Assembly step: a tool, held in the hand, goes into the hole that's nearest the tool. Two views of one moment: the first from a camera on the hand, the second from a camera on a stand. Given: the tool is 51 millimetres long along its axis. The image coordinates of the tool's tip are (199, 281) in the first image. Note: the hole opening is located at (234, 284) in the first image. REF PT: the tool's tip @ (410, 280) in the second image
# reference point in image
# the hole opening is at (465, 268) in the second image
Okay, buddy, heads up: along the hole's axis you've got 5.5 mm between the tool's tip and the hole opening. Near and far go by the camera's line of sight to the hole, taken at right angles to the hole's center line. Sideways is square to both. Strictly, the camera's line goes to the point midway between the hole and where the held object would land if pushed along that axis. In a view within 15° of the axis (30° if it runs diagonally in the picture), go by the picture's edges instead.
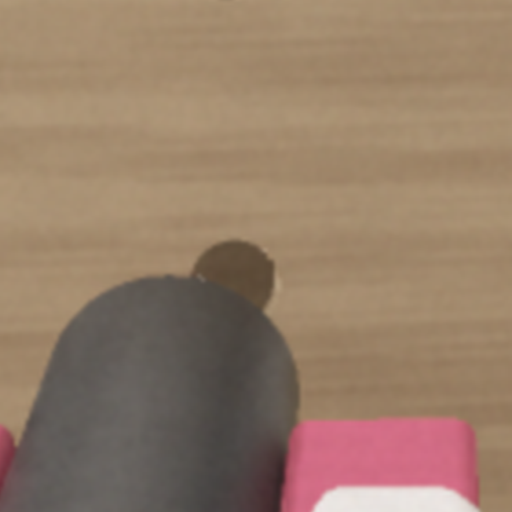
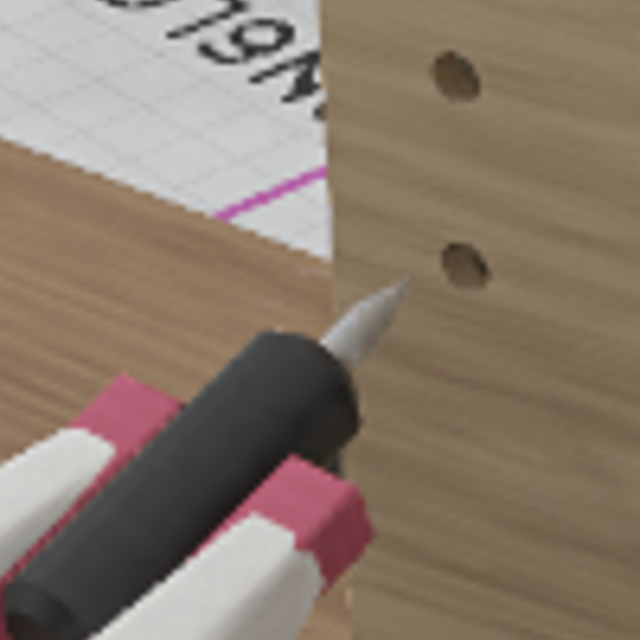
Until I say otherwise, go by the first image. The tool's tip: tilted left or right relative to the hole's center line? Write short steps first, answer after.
Tip at (199, 281)
20 mm back along its center line: (162, 438)
If it were straight, that would be at (220, 312)
The difference has a component of 56.6 px left
At about 20.46 px/mm, that's 56.6 / 20.46 = 2.8 mm
Its back end leans asin(2.8 / 20) = 8° that way, so its tip points right
Answer: right

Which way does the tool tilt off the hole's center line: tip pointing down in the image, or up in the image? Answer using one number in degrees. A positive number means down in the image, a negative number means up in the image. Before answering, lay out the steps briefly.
Tip at (199, 281)
20 mm back along its center line: (162, 438)
If it were straight, that would be at (220, 312)
The difference has a component of 126.9 px down in the image
At about 20.4 px/mm, that's 126.9 / 20.4 = 6.2 mm
Its back end leans asin(6.2 / 20) = 18° that way, so its tip points up in the image
Answer: -18
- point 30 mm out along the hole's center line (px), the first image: (276, 334)
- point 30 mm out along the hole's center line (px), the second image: (277, 414)
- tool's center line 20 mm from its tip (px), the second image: (269, 422)
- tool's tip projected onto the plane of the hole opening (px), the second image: (444, 254)
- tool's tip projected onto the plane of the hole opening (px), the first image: (194, 274)

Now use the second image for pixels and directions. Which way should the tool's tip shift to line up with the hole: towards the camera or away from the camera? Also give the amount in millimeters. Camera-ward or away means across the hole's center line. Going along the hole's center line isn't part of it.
1.2 mm towards

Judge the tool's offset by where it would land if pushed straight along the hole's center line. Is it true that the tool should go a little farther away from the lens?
No
